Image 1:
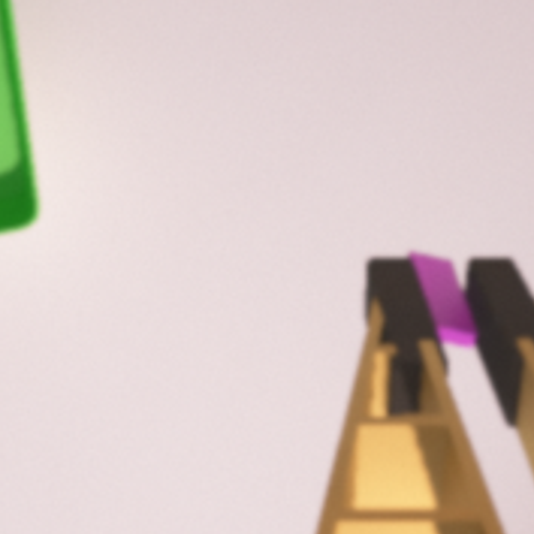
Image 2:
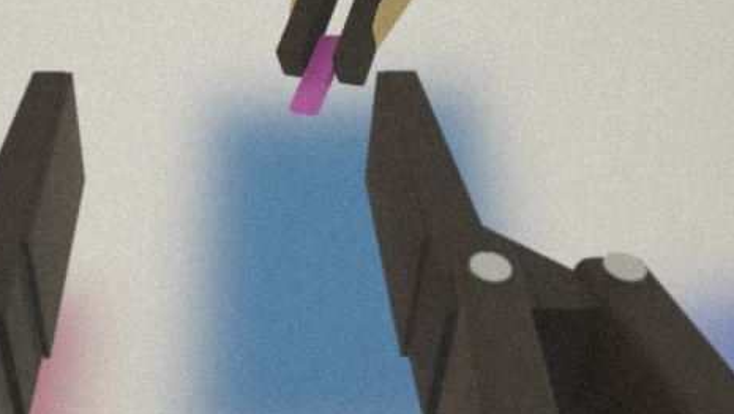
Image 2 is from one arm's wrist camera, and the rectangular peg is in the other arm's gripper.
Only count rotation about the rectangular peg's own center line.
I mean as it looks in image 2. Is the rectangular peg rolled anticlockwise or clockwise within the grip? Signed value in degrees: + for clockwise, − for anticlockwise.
-13
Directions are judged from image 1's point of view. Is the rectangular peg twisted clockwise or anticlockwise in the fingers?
Clockwise
